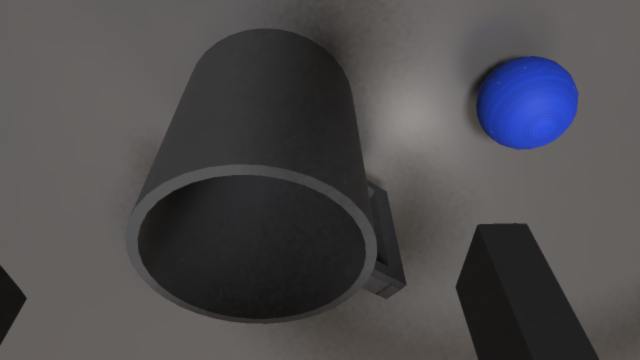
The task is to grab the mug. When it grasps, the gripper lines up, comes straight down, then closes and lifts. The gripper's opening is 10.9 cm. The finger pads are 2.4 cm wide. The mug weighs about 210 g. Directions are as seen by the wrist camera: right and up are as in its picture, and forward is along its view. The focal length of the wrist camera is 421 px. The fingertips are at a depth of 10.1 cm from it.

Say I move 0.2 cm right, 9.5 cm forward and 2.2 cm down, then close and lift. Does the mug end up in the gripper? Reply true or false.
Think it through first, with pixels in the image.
Open fingertips: (164, 271) and (399, 265)
Their height above the table: 5.3 cm
Way in: clear.
The fingers overlap it by 2.3 cm from their tips.
They only catch its edge, so the first finger pushes it aside.
Answer: false

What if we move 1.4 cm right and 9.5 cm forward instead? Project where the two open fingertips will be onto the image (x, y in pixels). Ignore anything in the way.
(189, 223) and (424, 217)

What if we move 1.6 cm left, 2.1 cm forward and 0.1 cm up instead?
(6, 248) and (383, 238)

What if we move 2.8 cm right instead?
(125, 264) and (579, 253)

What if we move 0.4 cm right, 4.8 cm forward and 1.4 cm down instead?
(120, 275) and (429, 267)

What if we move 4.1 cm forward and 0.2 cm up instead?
(97, 235) and (422, 227)
